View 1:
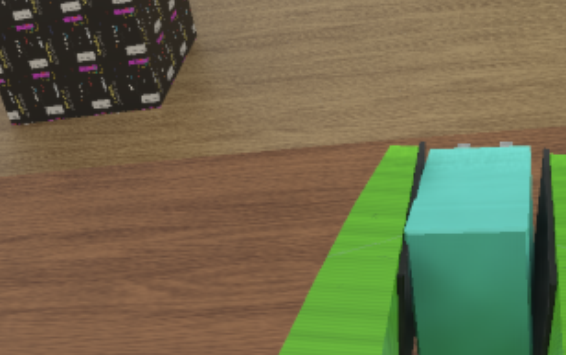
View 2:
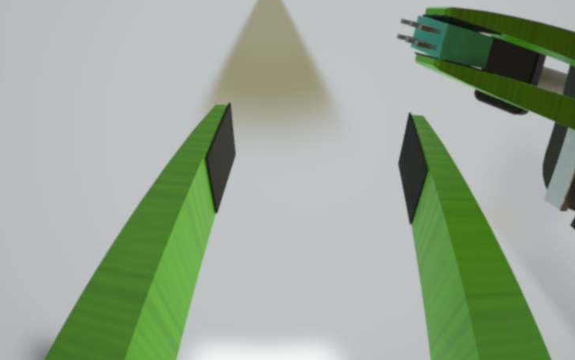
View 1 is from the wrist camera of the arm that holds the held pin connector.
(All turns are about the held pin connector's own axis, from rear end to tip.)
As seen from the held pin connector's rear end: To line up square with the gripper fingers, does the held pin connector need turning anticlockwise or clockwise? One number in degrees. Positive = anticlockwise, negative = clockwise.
-6
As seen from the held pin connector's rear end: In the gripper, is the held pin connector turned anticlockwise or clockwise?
anticlockwise
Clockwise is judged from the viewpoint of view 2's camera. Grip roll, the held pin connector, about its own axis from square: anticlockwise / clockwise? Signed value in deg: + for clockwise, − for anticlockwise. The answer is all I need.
6
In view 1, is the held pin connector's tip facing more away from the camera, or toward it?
away
